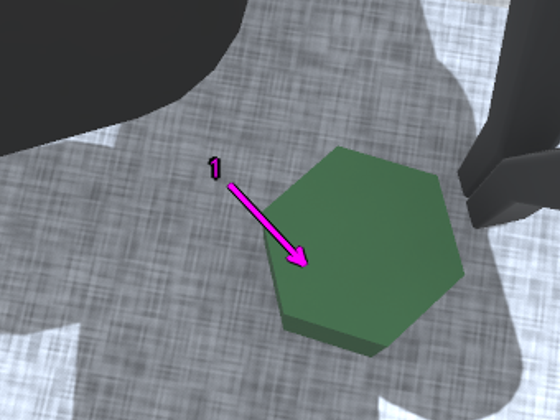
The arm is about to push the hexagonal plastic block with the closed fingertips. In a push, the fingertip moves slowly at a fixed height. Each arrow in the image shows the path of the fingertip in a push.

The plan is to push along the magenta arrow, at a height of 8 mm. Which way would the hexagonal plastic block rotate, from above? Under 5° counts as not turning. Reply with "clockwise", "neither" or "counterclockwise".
counterclockwise
